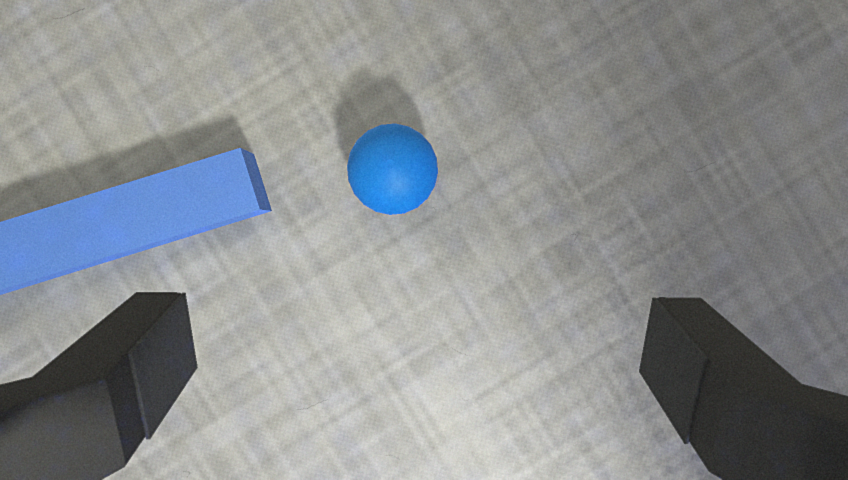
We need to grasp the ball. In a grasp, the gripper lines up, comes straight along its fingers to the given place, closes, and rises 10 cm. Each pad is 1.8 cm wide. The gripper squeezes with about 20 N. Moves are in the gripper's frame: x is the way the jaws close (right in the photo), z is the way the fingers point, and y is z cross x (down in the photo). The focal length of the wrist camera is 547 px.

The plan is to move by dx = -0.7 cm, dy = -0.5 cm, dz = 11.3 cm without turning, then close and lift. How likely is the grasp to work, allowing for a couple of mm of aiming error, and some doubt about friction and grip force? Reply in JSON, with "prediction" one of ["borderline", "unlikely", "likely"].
{"prediction": "borderline"}

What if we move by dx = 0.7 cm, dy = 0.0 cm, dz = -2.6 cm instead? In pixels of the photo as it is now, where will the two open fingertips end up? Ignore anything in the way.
(174, 409) and (742, 414)

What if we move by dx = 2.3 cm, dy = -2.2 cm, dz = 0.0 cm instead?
(291, 234) and (775, 239)

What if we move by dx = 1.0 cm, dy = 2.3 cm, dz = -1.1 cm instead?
(233, 454) and (692, 458)

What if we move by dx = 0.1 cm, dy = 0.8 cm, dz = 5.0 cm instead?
(264, 267) and (582, 271)

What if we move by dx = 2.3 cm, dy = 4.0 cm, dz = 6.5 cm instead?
(345, 336) and (620, 338)

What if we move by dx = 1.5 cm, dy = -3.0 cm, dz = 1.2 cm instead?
(266, 180) and (716, 186)
